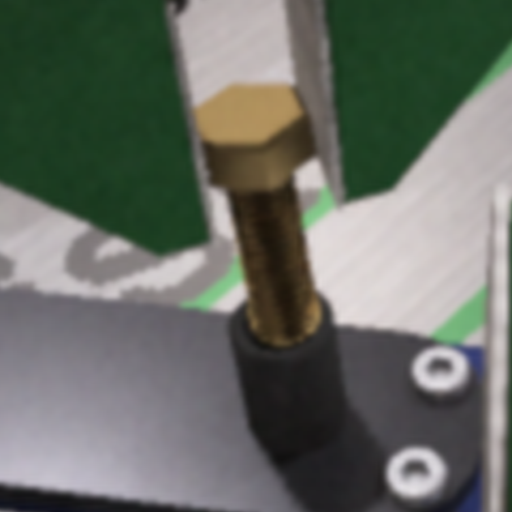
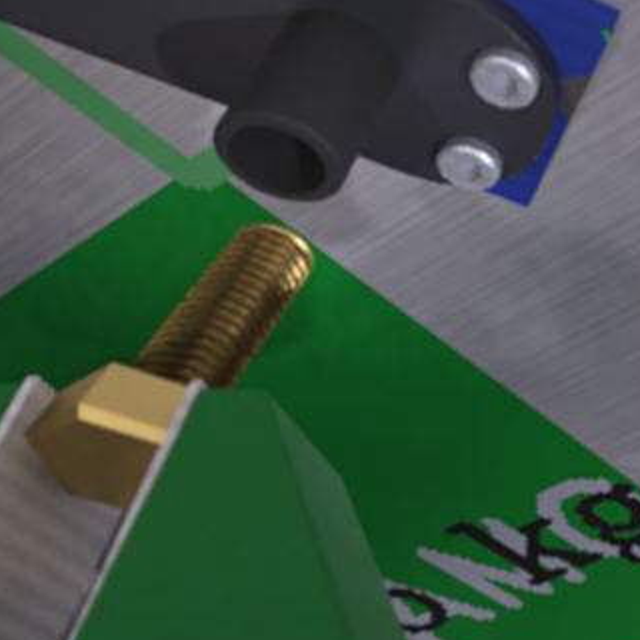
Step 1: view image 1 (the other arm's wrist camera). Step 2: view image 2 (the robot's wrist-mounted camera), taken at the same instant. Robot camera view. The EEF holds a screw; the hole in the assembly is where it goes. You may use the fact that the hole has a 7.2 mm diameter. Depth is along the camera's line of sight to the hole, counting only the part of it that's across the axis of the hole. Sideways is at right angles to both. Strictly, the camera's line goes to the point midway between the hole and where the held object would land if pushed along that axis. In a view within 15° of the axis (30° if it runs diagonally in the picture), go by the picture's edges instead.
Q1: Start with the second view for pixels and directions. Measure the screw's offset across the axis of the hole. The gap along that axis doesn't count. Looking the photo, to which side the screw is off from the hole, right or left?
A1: Right

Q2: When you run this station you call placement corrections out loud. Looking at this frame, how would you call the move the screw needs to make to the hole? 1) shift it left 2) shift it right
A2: 1

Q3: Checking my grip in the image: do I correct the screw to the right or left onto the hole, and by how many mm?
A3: Left, 3.0 mm

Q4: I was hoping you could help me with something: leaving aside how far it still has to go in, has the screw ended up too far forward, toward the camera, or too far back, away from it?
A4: back

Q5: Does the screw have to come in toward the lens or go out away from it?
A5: in

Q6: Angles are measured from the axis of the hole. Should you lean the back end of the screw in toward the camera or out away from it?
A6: away

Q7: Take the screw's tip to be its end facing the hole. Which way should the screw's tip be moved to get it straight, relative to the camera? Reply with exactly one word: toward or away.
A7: toward

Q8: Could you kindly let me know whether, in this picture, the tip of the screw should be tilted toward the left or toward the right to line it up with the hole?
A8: The tip should be tilted toward the left.
